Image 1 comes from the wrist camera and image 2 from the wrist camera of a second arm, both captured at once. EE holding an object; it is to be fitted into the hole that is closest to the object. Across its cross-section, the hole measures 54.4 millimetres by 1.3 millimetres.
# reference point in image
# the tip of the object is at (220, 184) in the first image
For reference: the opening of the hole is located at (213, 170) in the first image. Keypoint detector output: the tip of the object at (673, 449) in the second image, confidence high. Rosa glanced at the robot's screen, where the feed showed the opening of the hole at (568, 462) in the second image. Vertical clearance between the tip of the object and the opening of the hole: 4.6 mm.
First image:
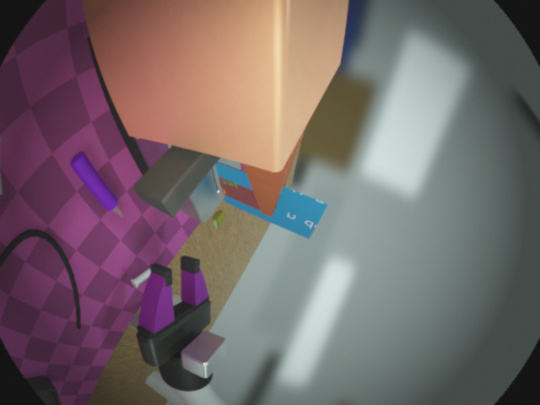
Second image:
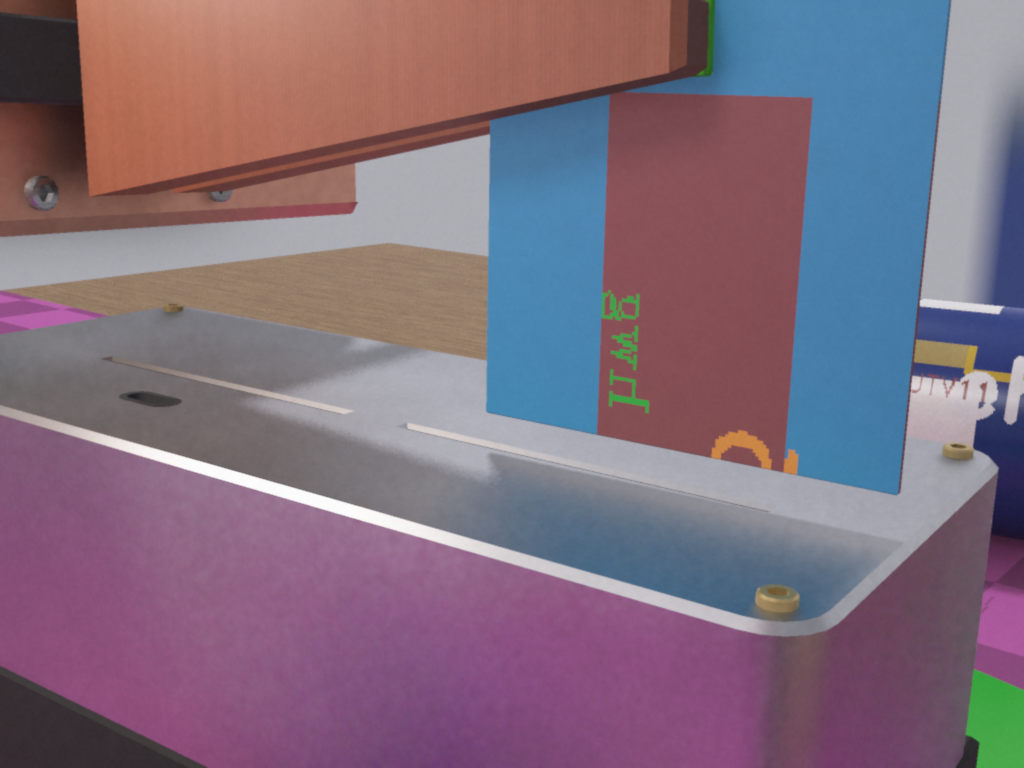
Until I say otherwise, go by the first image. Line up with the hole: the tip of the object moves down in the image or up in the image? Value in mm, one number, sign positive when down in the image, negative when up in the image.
-8

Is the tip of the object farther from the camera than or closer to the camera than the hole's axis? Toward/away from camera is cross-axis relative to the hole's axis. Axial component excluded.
farther

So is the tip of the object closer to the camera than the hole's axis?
no

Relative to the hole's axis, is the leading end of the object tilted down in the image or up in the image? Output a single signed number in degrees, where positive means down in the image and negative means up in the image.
-1

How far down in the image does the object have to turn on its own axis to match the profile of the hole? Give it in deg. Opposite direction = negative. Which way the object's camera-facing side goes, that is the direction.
-2
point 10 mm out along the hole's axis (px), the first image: (223, 174)
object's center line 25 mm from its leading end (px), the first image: (245, 194)
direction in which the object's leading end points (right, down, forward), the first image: [-0.90, -0.37, 0.21]
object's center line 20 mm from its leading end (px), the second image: (682, 284)
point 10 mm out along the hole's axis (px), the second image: (571, 386)
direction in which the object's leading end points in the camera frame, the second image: [-0.02, 0.97, 0.25]
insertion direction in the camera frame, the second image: [-0.02, 0.97, 0.24]
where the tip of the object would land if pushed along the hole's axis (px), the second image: (671, 485)
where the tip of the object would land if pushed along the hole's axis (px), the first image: (216, 182)

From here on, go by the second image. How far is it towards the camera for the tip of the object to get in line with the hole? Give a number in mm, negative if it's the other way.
-7

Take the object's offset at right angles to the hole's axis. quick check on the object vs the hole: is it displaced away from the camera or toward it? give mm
toward the camera, 7 mm
